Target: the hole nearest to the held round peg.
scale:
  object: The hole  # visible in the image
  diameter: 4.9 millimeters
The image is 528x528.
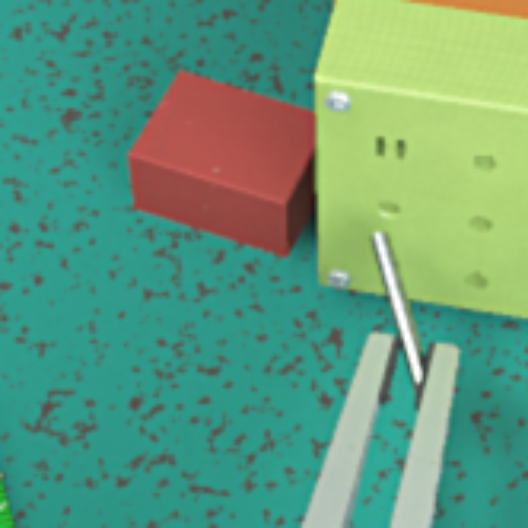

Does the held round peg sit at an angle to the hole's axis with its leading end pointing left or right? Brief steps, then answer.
Leading end at (379, 236)
30 mm back along its center line: (414, 354)
If it were straight, that would be at (354, 340)
The difference has a component of 61.9 px right
At about 4.4 px/mm, that's 61.9 / 4.4 = 14.1 mm
Its back end leans asin(14.1 / 30) = 28° that way, so its leading end points left
Answer: left
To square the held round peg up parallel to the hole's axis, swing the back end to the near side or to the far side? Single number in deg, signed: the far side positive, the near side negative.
-14
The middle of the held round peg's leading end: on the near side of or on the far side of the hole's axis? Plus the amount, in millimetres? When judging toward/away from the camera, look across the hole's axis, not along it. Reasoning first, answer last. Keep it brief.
Leading end at (379, 236), hole at (388, 209)
Gap along the axis ≈ 8.0 mm
Pushed straight in, it lands at (386, 209)
Its miss has a component of 0.7 px to the far side
Scale that way ≈ 2.57 px/mm
Offset = 0.7 / 2.57 = 0.3 mm
Answer: 0.3 mm to the far side
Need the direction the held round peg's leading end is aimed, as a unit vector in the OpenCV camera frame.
[-0.27, -0.87, 0.42]
